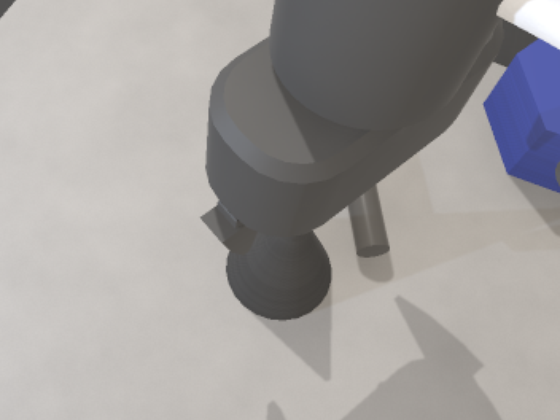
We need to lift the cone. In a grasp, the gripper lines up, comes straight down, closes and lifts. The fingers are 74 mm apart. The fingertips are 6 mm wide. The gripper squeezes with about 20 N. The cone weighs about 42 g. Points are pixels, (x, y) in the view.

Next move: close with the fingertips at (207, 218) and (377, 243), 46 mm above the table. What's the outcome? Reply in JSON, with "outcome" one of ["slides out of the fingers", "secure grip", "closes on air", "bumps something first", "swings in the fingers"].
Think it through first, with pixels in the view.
Way in: clear.
The fingers overlap it by 16 mm from their tips.
Width at the pads: 15 mm
Once gripped, the pads press on it about 20° from head-on.
Weight: about 42 g
Center of mass: (283, 256), 0 mm horizontally from the middle of where it's gripped
The pads can hold that.
Answer: {"outcome": "secure grip"}
